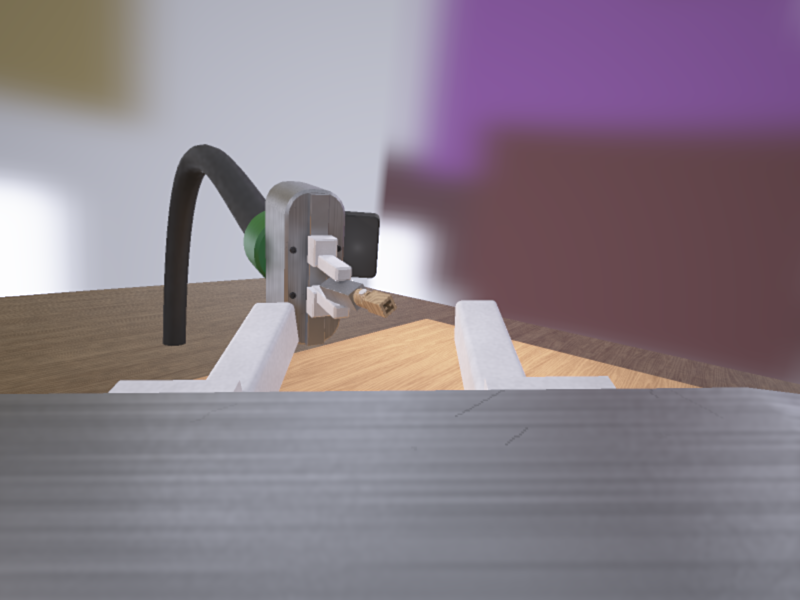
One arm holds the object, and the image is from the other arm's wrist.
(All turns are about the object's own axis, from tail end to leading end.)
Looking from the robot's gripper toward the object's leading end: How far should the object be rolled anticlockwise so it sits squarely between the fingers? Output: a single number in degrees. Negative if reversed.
29.4
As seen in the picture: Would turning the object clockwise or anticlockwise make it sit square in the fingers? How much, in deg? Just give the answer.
29.4° clockwise
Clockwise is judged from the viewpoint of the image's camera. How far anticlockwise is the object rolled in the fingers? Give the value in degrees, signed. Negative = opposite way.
29.4
